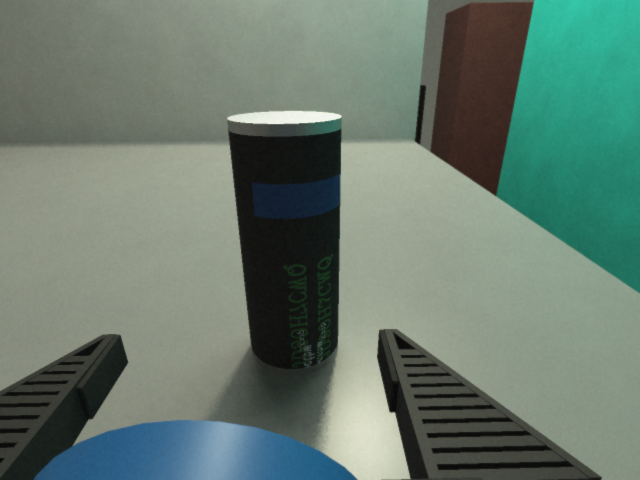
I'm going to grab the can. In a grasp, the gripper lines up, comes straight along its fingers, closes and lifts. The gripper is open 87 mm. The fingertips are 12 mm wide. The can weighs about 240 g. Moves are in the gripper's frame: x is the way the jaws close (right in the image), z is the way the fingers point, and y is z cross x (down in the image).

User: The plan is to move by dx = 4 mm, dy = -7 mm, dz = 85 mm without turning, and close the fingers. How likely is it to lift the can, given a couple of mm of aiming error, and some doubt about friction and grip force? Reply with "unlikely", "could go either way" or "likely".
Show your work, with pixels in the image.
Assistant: Open fingertips: (201, 231) and (360, 229)
Their height above the table: 74 mm
Way in: clear.
The fingers overlap it by 31 mm from their tips.
Width at the pads: 52 mm
Once gripped, the pads press on it head-on.
Weight: about 240 g
Center of mass: (290, 245)
The pads can hold that.
Answer: likely
